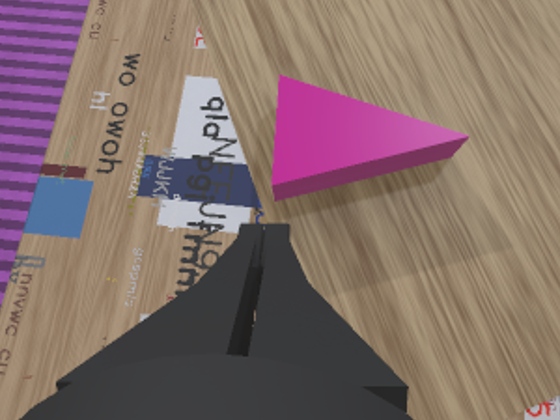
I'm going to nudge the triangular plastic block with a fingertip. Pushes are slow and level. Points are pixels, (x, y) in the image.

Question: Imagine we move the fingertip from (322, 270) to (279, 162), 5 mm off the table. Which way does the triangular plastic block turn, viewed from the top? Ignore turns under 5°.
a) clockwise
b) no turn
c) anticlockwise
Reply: a
